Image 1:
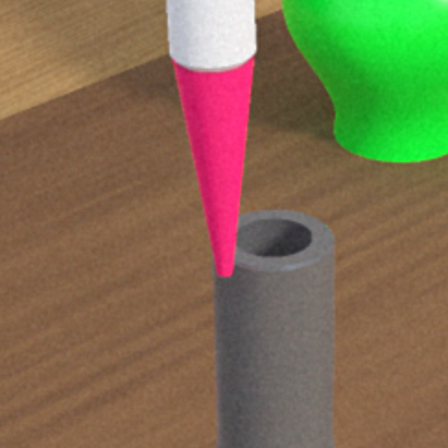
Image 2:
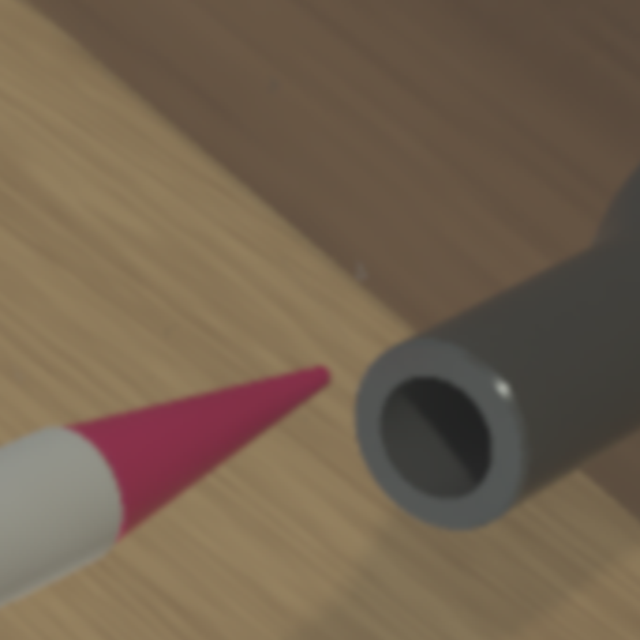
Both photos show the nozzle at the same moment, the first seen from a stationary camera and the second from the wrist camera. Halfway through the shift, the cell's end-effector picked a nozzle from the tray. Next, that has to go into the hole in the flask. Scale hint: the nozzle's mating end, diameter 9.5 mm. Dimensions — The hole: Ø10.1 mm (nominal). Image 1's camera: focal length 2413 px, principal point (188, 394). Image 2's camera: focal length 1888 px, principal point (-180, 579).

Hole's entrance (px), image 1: (273, 237)
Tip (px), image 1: (224, 272)
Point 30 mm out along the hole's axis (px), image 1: (270, 18)
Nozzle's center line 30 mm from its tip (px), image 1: (212, 48)
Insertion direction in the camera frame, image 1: [0.03, 0.84, 0.54]
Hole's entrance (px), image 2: (434, 438)
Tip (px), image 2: (322, 376)
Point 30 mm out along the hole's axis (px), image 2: (179, 581)
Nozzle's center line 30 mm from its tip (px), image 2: (66, 495)
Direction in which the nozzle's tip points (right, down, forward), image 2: [0.76, -0.34, 0.55]
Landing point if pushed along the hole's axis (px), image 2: (323, 375)
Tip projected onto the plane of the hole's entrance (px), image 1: (224, 274)

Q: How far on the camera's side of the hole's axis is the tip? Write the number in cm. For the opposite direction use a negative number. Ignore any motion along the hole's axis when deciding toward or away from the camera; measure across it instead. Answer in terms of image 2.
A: -0.7

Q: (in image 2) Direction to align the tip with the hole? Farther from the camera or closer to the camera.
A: Closer

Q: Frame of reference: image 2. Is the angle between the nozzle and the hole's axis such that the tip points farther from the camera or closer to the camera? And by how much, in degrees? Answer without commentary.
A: Farther, 1 deg
